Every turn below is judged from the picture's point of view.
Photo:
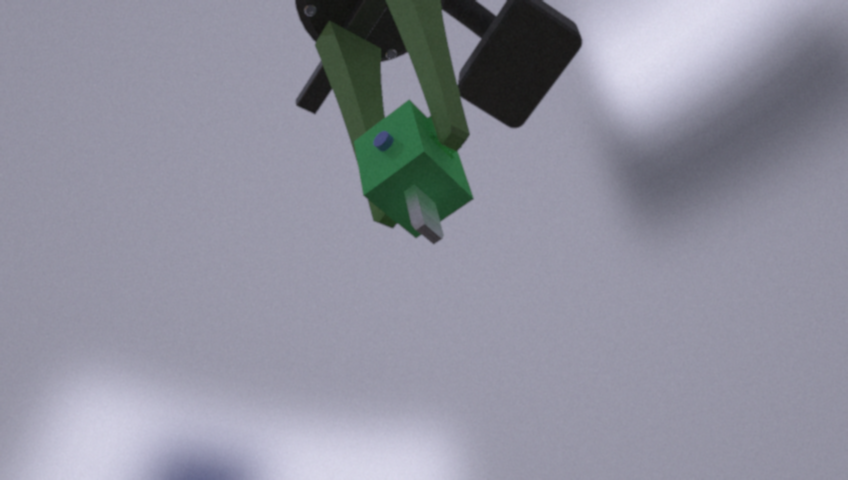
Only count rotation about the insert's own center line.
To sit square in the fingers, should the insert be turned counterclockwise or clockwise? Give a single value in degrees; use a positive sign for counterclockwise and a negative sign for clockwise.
17
